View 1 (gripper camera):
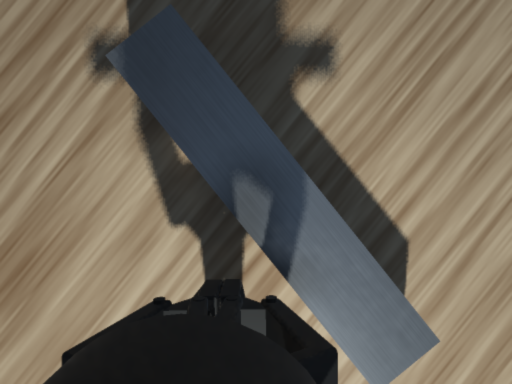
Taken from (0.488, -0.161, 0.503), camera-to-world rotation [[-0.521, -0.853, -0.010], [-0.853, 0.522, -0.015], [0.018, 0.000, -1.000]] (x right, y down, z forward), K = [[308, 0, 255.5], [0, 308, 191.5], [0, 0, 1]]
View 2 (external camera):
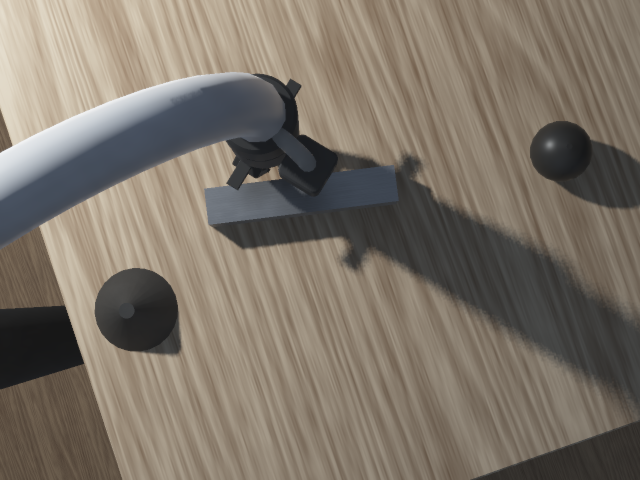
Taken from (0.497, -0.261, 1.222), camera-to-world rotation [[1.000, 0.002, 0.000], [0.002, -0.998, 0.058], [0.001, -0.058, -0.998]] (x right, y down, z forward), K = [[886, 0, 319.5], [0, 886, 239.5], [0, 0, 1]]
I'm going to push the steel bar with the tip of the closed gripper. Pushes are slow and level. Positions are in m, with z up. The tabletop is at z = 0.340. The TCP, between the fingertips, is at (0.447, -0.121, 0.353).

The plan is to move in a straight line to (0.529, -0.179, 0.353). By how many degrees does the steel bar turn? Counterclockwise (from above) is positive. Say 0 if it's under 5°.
-22

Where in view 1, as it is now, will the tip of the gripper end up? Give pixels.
(237, 99)

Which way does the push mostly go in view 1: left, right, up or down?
up

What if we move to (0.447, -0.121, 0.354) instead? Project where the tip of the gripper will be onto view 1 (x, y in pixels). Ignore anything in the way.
(223, 306)

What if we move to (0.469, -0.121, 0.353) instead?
(199, 267)
